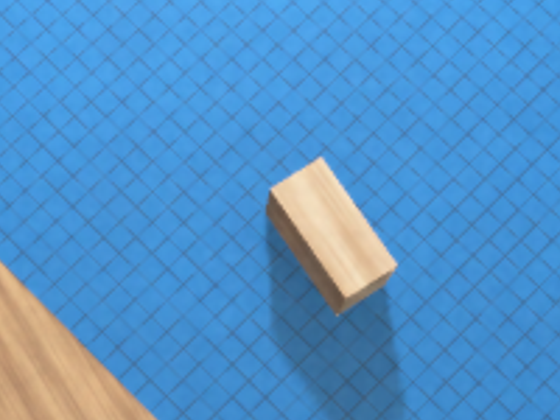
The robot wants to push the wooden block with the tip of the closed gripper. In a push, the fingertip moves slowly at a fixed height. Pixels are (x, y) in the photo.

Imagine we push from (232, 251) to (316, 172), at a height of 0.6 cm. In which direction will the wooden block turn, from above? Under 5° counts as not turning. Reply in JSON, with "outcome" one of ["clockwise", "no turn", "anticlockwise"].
{"outcome": "clockwise"}
